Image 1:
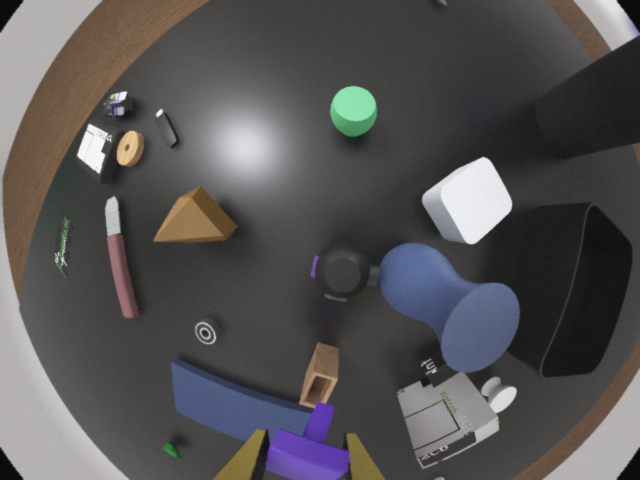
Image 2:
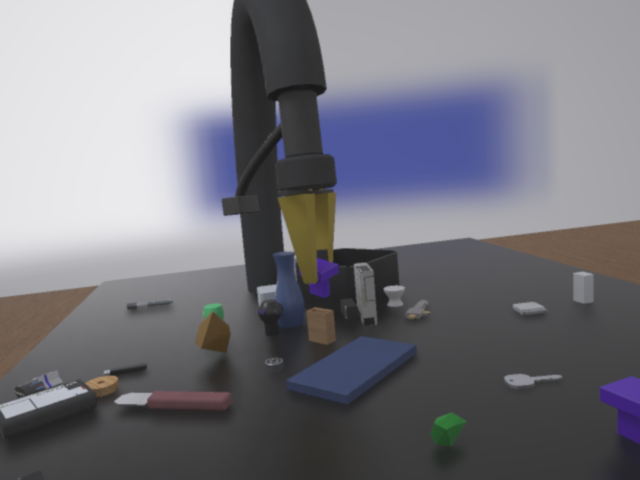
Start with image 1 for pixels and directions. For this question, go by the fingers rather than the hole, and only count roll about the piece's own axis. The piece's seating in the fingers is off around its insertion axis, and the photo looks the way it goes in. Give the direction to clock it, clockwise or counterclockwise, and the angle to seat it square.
counterclockwise, 15°
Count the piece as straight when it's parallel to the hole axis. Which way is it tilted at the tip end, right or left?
right
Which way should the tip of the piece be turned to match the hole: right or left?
Left
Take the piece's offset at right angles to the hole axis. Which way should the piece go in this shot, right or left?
It should go left.
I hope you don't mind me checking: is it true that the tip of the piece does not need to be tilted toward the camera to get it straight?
Yes
